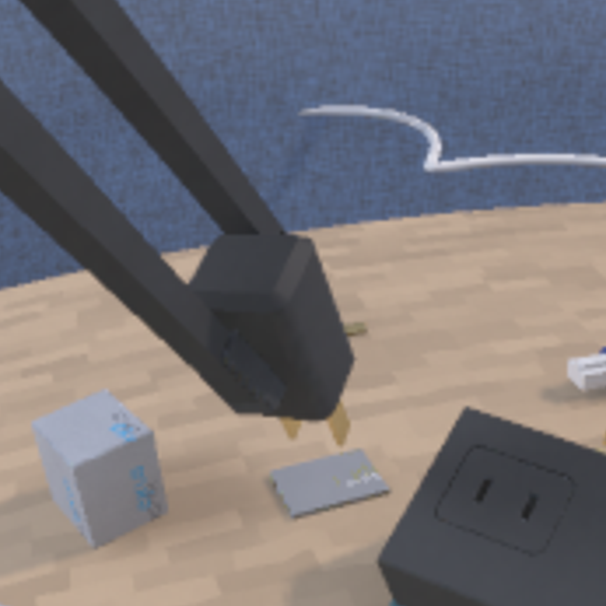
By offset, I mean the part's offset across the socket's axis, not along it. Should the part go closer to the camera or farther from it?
Closer
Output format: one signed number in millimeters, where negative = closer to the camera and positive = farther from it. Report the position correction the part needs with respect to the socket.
-21.5
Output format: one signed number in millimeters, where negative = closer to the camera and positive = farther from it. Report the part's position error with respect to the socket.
21.5
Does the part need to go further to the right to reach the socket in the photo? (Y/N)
Y
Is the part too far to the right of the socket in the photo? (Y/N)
N
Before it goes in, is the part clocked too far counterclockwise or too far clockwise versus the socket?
counterclockwise
